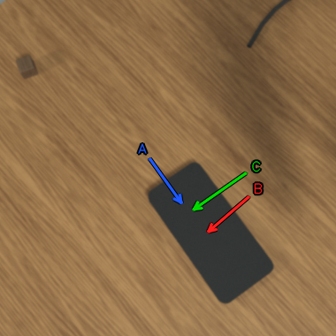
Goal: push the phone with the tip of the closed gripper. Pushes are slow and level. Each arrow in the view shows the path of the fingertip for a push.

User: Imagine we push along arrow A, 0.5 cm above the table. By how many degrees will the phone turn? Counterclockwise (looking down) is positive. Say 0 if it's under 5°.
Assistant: 0
